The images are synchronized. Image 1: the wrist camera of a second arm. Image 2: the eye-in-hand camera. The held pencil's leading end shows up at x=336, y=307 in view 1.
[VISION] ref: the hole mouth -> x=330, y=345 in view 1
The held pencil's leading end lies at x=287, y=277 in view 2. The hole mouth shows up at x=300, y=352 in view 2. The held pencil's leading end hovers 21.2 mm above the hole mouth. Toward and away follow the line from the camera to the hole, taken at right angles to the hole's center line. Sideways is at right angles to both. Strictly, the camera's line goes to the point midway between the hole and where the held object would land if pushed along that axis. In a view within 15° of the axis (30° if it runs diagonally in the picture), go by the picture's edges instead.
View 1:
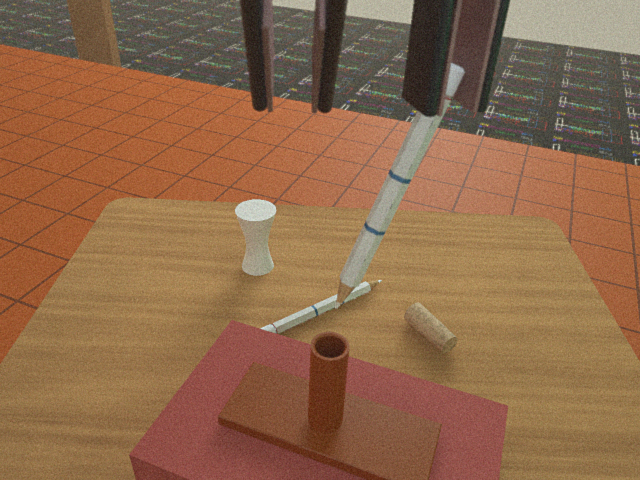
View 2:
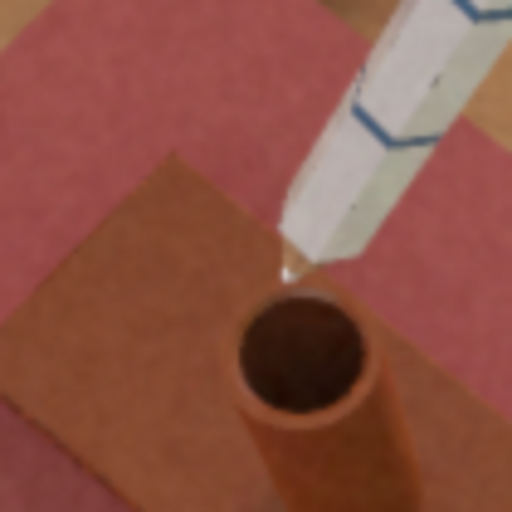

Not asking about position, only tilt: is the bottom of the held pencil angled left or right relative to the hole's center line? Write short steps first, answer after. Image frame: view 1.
Bottom at x=336, y=307
50 mm back along its center line: x=387, y=201
If it were straight, that would be at x=343, y=203
The difference has a component of 45.0 px right
At about 2.75 px/mm, that's 45.0 / 2.75 = 16.4 mm
Its upper end leans asin(16.4 / 50) = 19° that way, so its bottom points left
=> left
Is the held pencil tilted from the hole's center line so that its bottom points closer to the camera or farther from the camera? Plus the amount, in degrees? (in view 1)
11 degrees closer
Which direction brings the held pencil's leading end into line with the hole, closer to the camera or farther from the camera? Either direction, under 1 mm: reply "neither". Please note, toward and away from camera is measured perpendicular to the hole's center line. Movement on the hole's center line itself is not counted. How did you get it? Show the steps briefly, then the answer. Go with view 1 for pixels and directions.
View 1: bottom at x=336, y=307, hole at x=330, y=345
View 2: bottom at x=287, y=277, hole at x=300, y=352
Let g be the gap along the axis, d the offset away from view 1's camera, and s the offset to the right in view 1
s ≈ 1.4 mm
In view 1 it looks 15.2 mm out along the axis: 0.7 g + 0.72 d = 15.2
In view 2 it looks 1.4 mm across the axis (right is positive): 0.7 d + 0.71 s = 1.4
Solving: g = 21.1 mm, d = 0.6 mm
=> neither
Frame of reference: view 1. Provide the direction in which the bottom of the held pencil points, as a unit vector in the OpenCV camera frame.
[-0.37, 0.84, 0.40]
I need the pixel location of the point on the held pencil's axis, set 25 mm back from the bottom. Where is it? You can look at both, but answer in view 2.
x=358, y=168
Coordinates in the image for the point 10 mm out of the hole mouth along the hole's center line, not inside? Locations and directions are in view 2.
x=287, y=318
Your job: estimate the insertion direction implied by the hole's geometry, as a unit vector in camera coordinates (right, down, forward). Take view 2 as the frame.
[-0.06, 0.29, 0.96]
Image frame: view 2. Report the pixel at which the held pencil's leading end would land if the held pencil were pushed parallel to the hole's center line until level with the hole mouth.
x=315, y=352
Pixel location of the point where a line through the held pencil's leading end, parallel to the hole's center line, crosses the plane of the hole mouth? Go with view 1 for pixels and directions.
x=333, y=344
